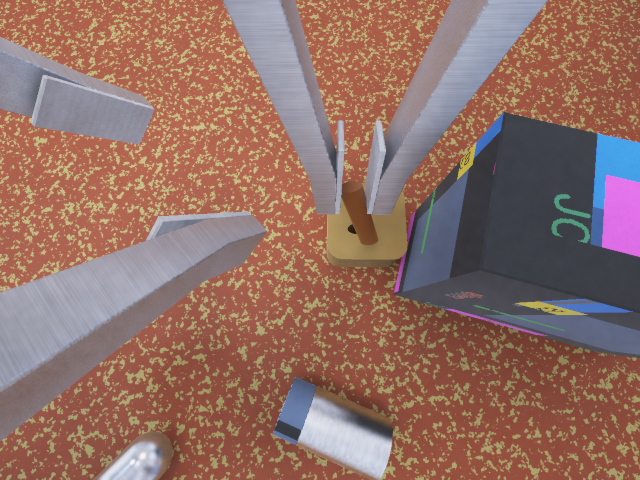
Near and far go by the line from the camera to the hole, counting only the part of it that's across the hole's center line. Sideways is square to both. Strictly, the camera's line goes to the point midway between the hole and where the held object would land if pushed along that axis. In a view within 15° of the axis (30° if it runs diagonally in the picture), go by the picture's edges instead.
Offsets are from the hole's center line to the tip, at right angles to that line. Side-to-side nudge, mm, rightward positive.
-7.9 mm
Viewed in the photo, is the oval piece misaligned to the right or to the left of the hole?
Right
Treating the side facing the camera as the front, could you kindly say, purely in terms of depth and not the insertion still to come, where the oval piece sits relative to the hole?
In front of it
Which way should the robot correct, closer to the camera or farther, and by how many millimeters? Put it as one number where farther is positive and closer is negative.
+4.1 mm
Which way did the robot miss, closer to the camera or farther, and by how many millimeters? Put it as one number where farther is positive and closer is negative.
-4.1 mm
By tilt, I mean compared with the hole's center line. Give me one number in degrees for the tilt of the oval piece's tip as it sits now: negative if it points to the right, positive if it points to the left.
-20°
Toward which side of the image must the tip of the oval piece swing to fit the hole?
Left
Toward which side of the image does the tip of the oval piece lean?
Right
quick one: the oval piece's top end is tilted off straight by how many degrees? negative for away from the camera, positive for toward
-3°
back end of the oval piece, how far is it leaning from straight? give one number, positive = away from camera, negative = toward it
+3°
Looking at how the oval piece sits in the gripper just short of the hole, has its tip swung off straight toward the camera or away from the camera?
Its tip has swung 3° toward the camera.
